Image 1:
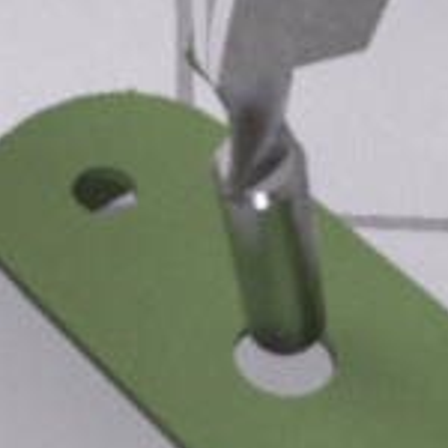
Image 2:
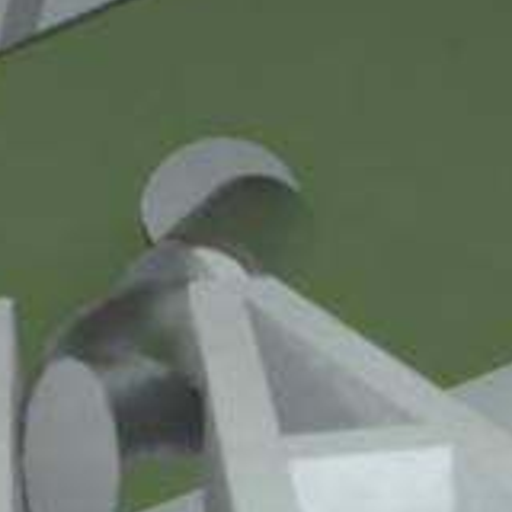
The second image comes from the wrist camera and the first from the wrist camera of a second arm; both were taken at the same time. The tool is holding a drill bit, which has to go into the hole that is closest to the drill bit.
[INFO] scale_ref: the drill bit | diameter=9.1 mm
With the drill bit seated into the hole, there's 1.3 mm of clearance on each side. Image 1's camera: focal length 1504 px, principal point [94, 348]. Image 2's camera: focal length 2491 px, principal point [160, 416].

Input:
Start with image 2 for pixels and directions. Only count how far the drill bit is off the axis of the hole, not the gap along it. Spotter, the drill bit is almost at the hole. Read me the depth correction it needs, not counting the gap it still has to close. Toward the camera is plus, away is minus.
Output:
+0.9 mm

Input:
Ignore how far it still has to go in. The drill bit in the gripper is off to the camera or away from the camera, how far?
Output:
Away from the camera, 0.9 mm.

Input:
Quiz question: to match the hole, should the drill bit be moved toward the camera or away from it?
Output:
Toward it

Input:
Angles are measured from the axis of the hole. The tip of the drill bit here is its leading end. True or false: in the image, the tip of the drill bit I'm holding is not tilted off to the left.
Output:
True

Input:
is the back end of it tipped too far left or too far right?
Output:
left

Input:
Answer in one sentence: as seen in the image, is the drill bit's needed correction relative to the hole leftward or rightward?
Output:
Its needed correction is leftward.

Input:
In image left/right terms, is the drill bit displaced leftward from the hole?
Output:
No

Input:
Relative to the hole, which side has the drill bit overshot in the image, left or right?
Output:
Right

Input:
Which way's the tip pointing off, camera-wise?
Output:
Away from the camera.

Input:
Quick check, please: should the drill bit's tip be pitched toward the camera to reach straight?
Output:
Yes
